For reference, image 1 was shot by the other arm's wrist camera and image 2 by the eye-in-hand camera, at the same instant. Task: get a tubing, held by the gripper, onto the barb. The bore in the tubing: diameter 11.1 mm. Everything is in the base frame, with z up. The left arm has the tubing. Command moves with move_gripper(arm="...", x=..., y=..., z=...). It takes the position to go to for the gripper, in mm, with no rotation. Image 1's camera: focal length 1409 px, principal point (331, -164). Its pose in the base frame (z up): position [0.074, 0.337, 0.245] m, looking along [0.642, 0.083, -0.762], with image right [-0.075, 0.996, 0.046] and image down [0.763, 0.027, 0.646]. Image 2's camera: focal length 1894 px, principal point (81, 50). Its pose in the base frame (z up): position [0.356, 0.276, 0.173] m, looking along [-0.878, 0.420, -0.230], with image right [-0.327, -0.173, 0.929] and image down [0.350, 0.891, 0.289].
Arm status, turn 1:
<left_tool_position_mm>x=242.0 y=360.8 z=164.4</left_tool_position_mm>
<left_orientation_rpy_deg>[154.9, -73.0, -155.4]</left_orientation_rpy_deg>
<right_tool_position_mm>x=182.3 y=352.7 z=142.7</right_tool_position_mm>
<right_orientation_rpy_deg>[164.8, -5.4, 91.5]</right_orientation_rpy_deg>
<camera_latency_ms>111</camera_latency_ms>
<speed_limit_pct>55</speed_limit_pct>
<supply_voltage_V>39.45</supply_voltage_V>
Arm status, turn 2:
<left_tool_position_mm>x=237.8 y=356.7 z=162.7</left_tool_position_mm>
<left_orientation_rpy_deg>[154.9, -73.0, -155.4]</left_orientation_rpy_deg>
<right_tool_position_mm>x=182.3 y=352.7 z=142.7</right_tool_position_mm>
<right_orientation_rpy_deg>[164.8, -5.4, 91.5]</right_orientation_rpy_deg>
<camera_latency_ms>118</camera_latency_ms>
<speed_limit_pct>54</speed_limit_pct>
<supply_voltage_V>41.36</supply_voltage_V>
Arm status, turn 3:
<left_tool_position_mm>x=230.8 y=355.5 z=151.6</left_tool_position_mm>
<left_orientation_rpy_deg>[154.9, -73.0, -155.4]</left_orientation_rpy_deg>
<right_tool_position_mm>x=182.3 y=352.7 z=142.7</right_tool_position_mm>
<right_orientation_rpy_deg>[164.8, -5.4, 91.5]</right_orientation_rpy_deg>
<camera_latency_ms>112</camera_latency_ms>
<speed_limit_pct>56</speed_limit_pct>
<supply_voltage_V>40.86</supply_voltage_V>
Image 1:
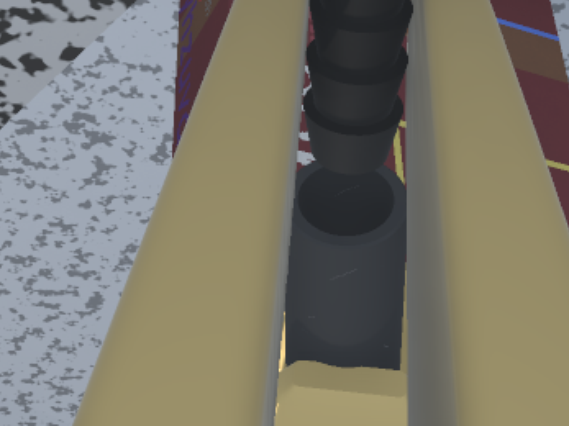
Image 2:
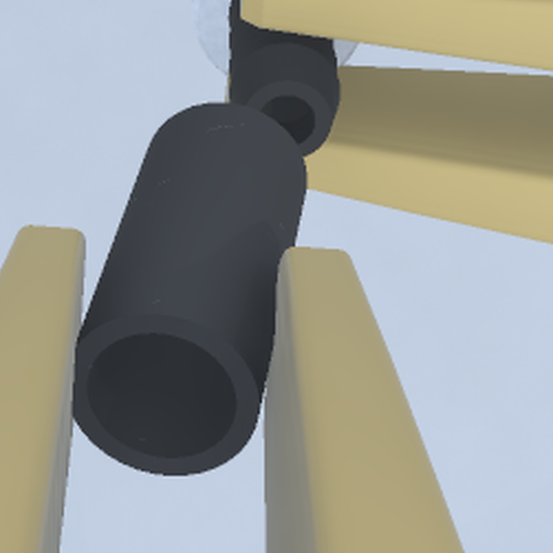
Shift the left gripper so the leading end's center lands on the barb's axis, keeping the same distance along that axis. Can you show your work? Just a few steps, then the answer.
Now at x=230.8 y=355.5 z=151.6
Move by x=-1.5 y=-0.7 z=5.5
x: 230.8 - 1.5 = 229.3
y: 355.5 - 0.7 = 354.8
z: 151.6 + 5.5 = 157.1
Final answer: move_gripper(arm="left", x=229.3, y=354.8, z=157.1)
